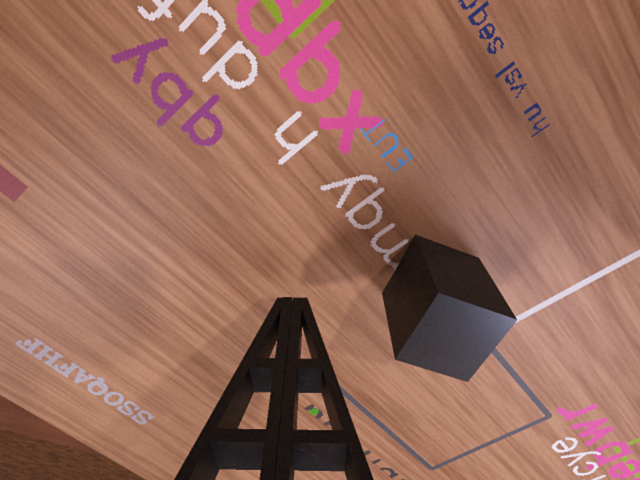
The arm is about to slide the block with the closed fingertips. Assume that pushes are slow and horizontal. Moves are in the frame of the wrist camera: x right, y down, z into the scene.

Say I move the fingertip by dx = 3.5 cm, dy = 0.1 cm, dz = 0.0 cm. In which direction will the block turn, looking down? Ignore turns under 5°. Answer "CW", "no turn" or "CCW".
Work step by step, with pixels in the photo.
The push goes from (292, 306) to (400, 310).
In the photo, it goes mostly right.
The center of mass is at (440, 304). Projected to the push's height, it's at (436, 295).
The push's line passes below the center of mass.
Pushing right, below the center of mass, turns it counterclockwise.
Answer: CCW

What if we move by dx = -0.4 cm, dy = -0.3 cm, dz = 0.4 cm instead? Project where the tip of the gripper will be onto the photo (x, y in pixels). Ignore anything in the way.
(281, 296)
